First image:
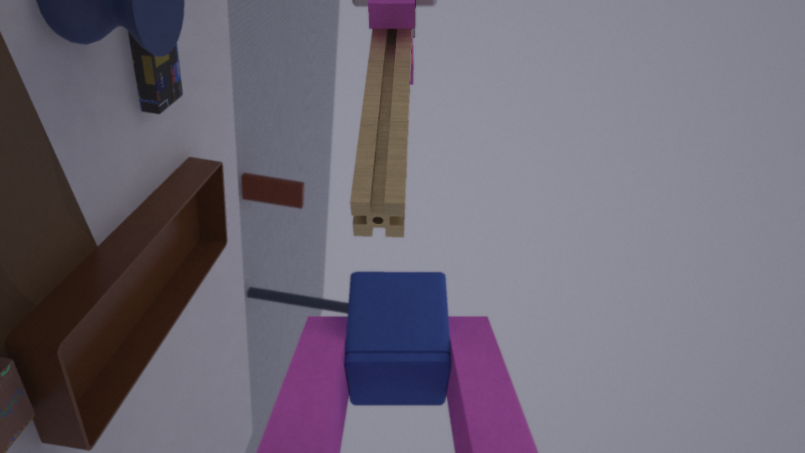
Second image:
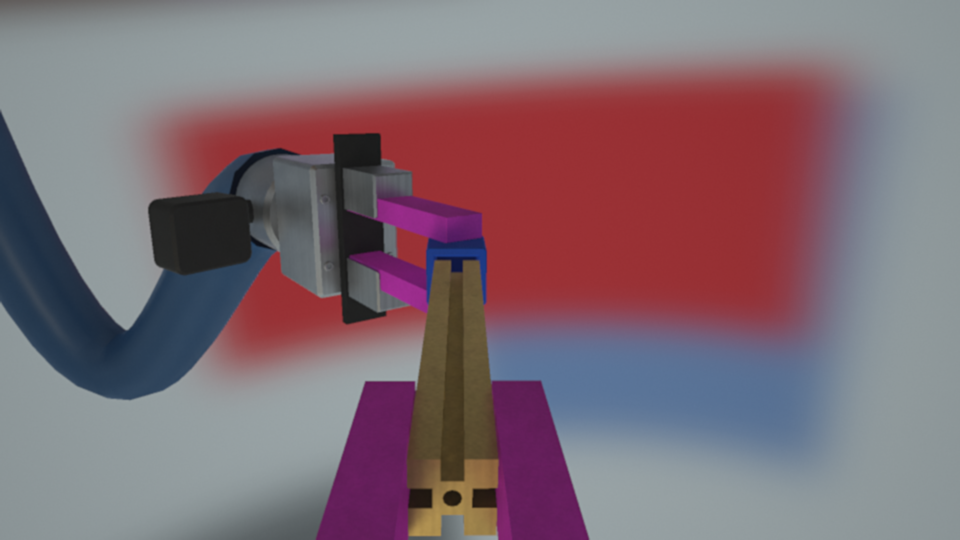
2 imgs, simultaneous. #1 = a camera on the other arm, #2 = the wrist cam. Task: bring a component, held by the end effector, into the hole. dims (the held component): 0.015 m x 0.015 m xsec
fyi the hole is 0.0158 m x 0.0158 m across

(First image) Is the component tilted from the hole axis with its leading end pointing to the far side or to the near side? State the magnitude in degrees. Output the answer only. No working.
1° to the far side
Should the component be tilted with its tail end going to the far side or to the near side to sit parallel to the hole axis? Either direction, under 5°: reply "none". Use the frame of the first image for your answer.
none
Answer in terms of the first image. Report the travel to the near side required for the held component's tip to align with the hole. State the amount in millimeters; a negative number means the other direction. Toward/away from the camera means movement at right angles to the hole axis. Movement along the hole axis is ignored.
0.2
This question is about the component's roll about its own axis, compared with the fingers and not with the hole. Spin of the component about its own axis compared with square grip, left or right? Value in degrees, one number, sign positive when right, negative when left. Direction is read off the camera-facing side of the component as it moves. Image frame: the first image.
0
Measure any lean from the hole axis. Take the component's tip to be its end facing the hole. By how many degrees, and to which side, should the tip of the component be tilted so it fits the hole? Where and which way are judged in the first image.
2° to the right
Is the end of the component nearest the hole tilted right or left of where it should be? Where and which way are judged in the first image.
left
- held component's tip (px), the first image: [378, 220]
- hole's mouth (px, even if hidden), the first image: [398, 296]
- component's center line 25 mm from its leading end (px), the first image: [382, 160]
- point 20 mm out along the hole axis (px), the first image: [398, 236]
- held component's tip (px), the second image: [456, 281]
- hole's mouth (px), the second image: [456, 277]
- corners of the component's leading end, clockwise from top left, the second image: [434, 260], [479, 260], [478, 302], [434, 302]
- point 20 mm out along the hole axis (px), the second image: [456, 293]
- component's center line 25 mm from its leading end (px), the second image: [456, 308]
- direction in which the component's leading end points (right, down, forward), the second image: [-0.03, -0.30, 0.95]
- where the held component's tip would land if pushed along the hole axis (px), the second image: [456, 262]
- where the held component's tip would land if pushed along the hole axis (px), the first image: [375, 296]
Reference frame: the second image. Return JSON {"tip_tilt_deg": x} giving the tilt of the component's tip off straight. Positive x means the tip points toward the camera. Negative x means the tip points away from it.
{"tip_tilt_deg": 2}
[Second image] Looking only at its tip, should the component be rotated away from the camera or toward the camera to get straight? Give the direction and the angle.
Away from the camera, 2°
